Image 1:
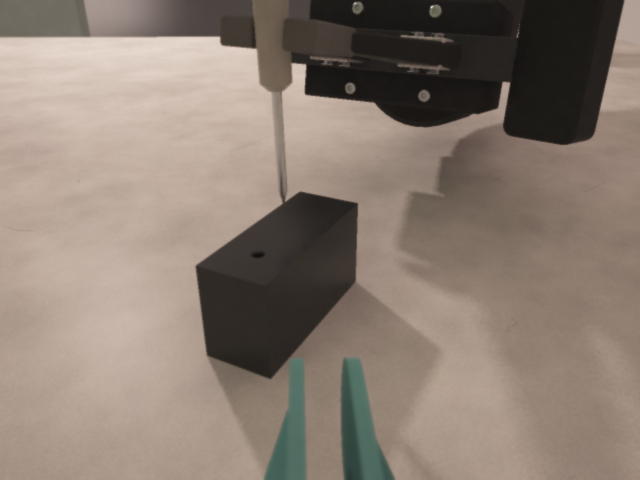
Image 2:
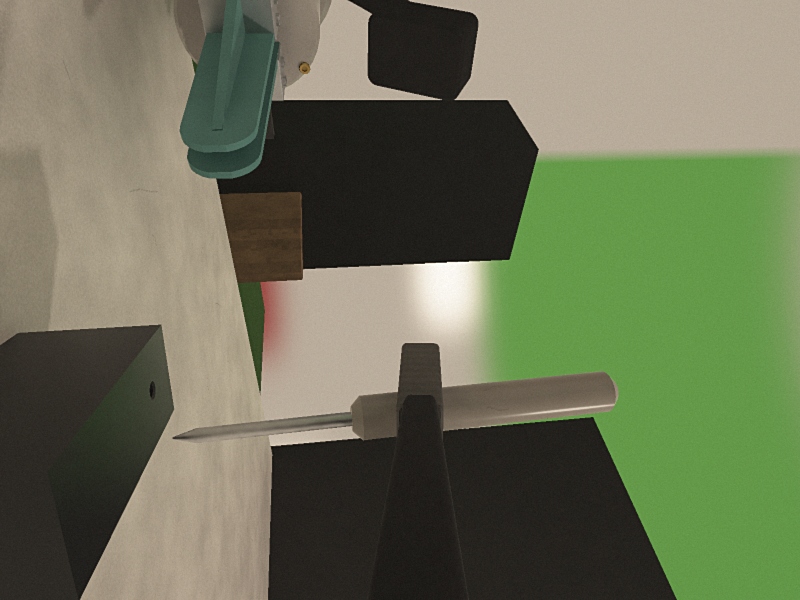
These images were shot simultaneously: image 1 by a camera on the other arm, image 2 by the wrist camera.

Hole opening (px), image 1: x=258, y=254

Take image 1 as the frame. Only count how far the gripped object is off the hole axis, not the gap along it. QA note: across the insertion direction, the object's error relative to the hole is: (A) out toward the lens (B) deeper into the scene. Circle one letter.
B

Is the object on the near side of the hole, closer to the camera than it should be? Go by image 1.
No
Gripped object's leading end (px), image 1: x=283, y=203

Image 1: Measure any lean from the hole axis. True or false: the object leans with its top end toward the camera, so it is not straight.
True

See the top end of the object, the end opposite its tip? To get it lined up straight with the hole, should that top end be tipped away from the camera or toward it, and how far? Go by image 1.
Away from the camera, 2 degrees.
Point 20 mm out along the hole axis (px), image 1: x=254, y=191
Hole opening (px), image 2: x=152, y=390

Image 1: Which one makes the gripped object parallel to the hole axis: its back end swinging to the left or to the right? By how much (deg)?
1° right
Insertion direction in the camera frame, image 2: [-0.99, 0.05, -0.14]
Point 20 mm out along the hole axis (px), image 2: x=242, y=383
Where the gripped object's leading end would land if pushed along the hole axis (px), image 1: x=284, y=227
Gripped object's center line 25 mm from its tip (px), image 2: x=299, y=424
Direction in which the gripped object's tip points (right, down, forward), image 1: [0.02, 0.86, 0.50]
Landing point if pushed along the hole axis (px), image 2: x=127, y=442
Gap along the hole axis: 8.5 mm
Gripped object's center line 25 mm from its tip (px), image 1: x=278, y=127

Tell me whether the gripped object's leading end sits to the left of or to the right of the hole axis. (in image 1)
Right

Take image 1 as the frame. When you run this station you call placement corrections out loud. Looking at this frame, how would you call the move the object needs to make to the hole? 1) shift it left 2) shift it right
1
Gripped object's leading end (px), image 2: x=172, y=438

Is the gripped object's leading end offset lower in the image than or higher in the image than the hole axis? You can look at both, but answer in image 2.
Lower
